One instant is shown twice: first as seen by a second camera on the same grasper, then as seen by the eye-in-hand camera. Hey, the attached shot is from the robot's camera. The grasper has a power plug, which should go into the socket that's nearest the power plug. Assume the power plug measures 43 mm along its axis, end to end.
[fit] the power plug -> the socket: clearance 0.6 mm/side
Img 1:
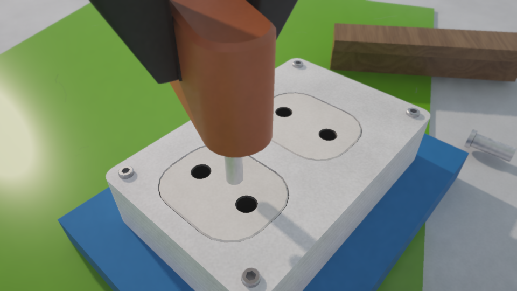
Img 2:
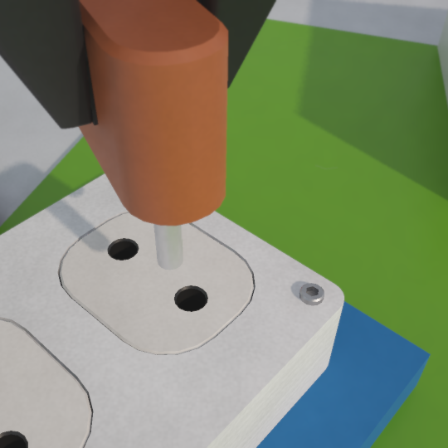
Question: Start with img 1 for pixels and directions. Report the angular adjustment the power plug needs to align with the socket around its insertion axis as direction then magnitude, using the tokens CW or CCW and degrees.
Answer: CCW 22
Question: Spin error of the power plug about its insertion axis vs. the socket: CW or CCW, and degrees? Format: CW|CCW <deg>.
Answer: CW 22
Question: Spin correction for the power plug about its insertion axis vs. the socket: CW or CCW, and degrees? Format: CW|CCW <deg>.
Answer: CCW 22
